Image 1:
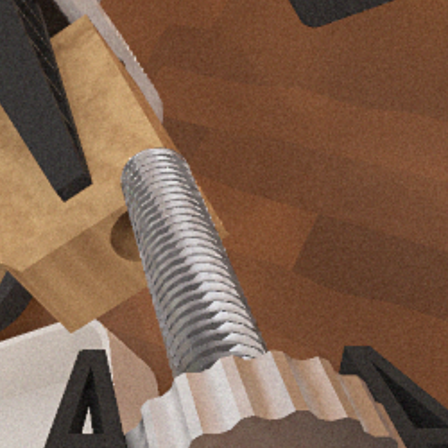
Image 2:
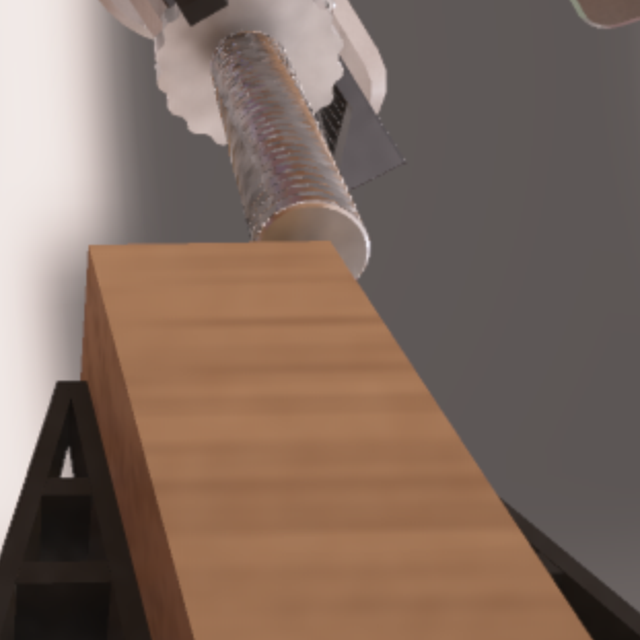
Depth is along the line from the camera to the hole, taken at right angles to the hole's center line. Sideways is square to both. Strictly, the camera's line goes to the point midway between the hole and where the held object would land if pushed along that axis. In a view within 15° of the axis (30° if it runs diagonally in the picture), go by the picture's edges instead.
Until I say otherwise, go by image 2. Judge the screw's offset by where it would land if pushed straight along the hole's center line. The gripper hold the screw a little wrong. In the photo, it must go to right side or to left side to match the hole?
Left side
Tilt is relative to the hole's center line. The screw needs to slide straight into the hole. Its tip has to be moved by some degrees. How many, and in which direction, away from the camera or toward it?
8 degrees, away from the camera.
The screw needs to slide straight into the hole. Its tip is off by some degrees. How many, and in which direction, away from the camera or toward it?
8 degrees, toward the camera.
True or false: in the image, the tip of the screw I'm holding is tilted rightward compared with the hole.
False
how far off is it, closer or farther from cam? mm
closer, 1.3 mm
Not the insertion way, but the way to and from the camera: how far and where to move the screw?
1.3 mm farther from the camera
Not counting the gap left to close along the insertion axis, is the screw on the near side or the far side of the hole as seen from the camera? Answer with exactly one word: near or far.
near
